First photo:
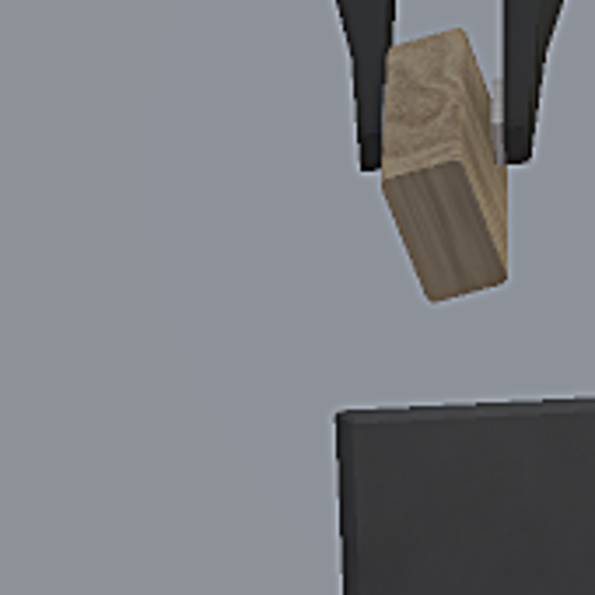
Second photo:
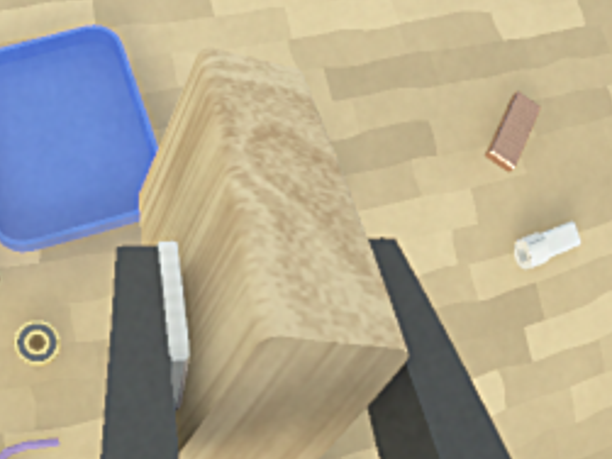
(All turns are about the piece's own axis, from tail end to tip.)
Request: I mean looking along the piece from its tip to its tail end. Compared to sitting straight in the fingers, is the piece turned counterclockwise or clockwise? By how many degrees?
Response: counterclockwise, 15 degrees

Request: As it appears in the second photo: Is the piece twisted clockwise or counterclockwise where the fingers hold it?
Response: clockwise

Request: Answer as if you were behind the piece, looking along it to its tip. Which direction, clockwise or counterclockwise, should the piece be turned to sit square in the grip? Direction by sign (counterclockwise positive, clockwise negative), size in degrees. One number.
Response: 15

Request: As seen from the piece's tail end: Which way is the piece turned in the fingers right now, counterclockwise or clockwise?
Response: clockwise
